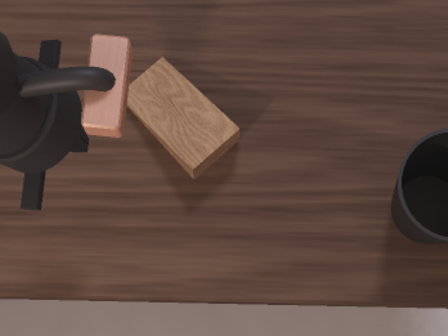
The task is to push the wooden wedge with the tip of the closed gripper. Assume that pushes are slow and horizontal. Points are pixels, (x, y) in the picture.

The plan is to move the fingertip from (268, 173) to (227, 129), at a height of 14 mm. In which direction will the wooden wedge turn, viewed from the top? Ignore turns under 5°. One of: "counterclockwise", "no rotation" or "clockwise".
counterclockwise
